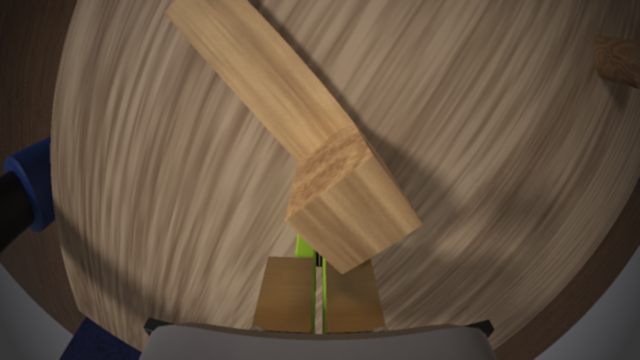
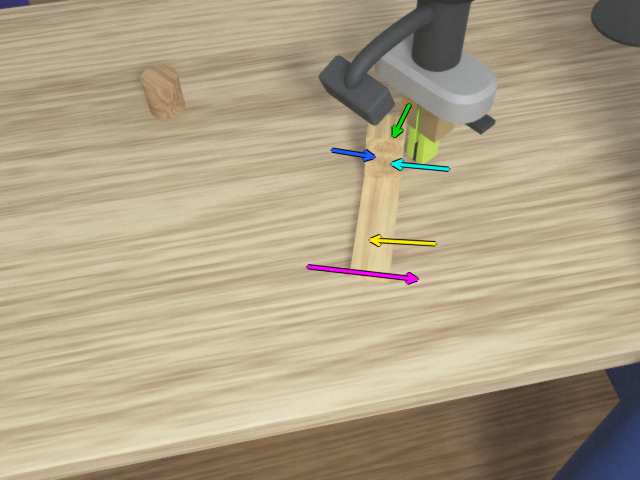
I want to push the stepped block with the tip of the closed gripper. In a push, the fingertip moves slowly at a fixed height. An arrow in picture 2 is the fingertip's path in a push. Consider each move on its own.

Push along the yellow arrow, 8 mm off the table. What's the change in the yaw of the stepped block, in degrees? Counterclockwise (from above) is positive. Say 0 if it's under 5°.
-23

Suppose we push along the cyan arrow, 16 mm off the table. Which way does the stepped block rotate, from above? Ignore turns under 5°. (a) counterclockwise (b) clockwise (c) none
a

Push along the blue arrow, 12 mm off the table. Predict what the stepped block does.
It slides, and turns clockwise by about 25° (seen from above).
